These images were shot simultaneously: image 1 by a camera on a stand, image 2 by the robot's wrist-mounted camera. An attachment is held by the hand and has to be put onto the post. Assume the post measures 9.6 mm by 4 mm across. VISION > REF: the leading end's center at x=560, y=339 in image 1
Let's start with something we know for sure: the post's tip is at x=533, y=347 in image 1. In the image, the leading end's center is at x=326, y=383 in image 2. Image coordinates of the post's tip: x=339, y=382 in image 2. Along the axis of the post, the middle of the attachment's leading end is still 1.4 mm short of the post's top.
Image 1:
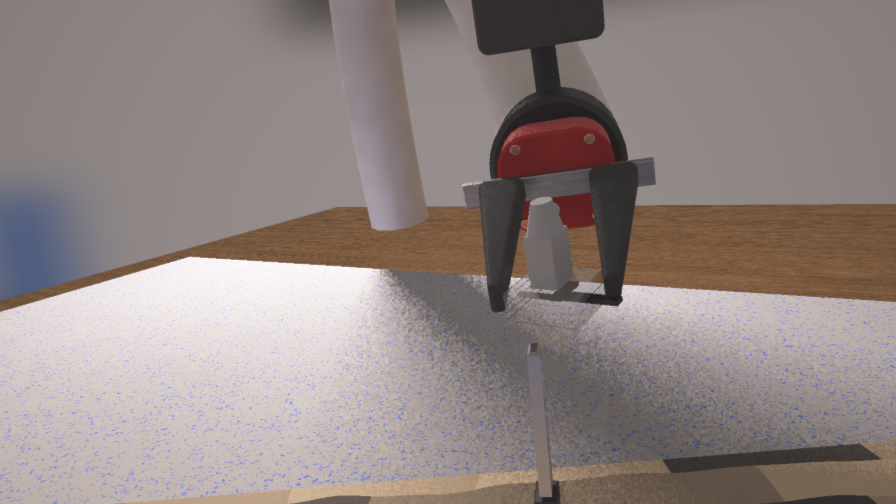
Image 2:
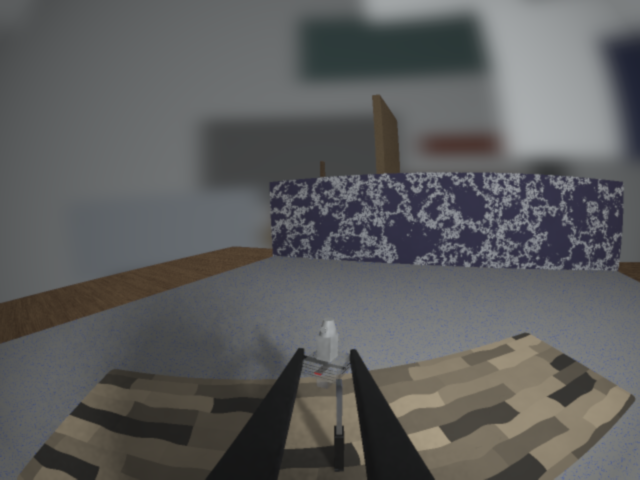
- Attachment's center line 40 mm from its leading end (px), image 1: x=543, y=217
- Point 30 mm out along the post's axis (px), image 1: x=525, y=253
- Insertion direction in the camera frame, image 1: [0.11, 0.97, 0.22]
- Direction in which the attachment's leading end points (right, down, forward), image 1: [0.18, 0.93, 0.32]
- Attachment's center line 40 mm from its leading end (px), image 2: x=328, y=327
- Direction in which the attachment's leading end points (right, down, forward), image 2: [-0.02, 1.00, 0.02]
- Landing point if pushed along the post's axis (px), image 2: x=326, y=384
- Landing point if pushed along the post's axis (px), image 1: x=560, y=343
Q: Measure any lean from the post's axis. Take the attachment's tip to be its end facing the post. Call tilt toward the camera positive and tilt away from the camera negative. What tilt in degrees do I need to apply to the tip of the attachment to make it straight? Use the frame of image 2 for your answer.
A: -6.8°
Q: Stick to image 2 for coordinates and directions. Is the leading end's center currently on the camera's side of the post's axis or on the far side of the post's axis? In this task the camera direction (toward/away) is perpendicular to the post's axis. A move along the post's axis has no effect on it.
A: Camera's side
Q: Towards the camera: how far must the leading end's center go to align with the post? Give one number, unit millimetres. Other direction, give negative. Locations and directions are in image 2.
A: -3
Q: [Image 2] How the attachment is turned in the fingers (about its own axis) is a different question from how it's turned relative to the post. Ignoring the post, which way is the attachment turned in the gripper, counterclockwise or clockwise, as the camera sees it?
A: It's turned clockwise in the gripper.
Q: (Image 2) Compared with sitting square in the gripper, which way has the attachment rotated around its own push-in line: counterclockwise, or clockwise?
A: It has rotated clockwise, by 25.7 degrees.
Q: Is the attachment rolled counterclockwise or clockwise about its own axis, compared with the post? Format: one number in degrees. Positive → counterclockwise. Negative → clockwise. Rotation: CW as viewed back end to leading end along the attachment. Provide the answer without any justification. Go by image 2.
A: -25.7
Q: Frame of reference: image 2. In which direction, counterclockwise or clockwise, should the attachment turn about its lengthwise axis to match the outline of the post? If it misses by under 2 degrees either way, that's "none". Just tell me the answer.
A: Counterclockwise
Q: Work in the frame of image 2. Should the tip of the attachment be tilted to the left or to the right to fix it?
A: The tip should be tilted to the right.
